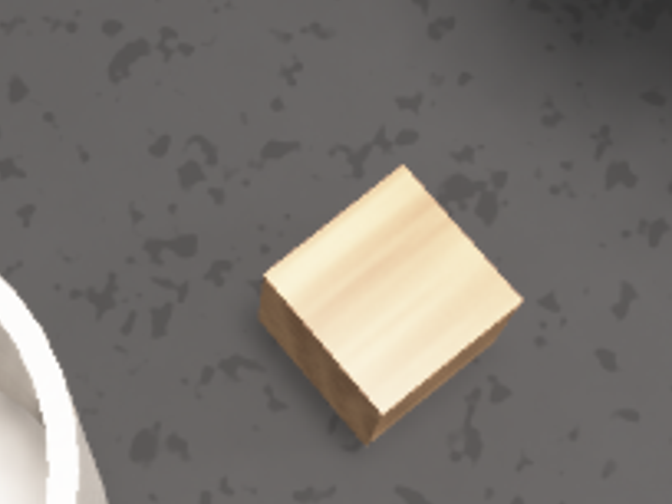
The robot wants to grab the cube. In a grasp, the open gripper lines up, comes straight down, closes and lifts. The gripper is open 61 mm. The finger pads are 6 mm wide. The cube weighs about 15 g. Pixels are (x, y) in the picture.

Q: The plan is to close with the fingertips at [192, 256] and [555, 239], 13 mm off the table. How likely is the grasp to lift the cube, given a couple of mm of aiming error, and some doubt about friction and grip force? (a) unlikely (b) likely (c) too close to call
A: a
